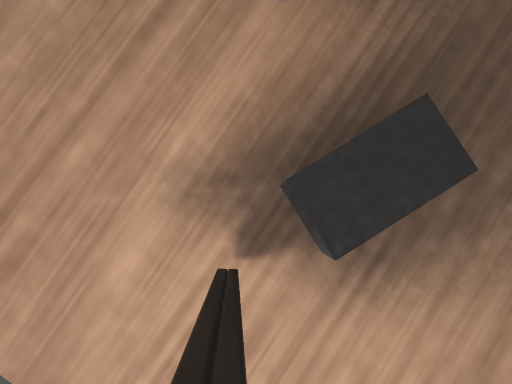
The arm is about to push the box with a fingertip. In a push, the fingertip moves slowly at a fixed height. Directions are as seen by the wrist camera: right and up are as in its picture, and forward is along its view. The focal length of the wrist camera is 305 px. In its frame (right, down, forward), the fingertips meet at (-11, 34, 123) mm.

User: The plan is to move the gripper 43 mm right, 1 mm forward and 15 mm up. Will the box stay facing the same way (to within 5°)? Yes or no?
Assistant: No

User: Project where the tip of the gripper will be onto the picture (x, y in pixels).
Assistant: (333, 237)

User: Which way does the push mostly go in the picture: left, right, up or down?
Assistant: right
